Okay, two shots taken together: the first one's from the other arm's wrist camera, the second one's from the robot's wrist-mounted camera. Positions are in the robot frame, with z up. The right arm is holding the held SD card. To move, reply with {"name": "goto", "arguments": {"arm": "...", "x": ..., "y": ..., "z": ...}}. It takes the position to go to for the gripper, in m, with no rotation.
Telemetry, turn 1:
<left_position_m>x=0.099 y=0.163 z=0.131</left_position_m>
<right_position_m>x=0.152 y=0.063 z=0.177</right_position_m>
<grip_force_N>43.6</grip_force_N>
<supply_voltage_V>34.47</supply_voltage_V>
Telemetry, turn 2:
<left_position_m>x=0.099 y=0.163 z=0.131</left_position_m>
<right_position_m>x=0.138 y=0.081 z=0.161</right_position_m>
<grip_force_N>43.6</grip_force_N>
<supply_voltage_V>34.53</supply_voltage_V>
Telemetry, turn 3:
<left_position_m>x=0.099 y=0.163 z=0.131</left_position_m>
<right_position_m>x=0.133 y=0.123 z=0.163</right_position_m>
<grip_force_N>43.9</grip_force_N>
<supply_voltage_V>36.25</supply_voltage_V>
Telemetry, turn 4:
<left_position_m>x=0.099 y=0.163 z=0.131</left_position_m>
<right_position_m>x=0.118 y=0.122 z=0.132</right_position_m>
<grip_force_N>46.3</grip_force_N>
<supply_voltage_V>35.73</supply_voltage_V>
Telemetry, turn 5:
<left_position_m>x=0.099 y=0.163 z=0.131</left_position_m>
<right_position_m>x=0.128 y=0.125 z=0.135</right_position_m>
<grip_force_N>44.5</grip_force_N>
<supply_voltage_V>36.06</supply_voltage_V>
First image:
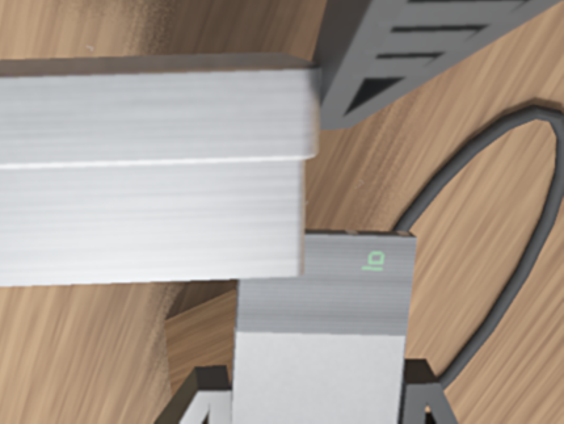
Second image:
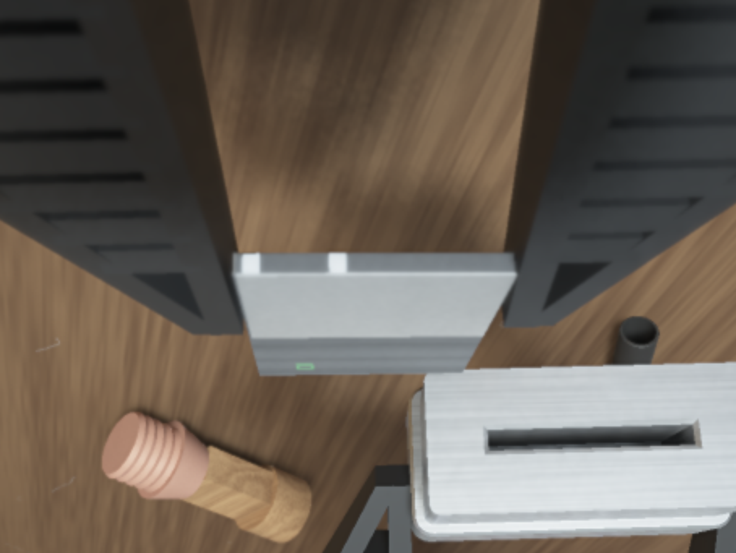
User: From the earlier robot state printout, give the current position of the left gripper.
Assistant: x=0.099 y=0.163 z=0.131
